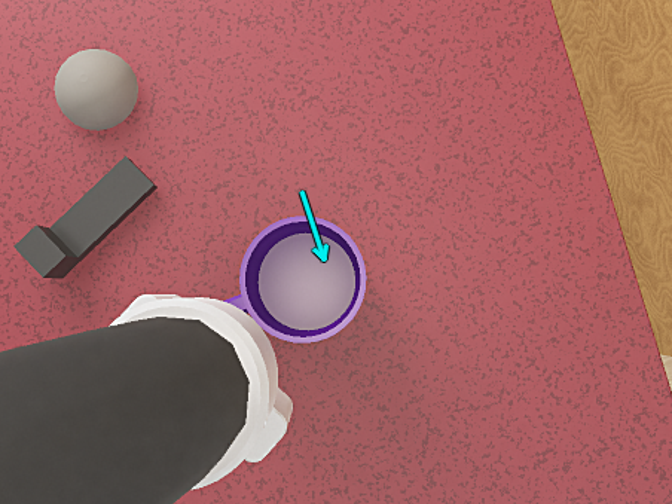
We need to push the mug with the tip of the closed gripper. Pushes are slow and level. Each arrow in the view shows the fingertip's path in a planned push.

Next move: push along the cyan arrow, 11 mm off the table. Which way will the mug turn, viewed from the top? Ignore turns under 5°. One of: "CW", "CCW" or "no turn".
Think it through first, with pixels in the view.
The push goes from [302, 192] to [324, 259].
In the view, it goes mostly down.
The center of mass is at [297, 283].
The push's line passes right of the center of mass.
Pushing down, right of the center of mass, turns it clockwise.
Answer: CW
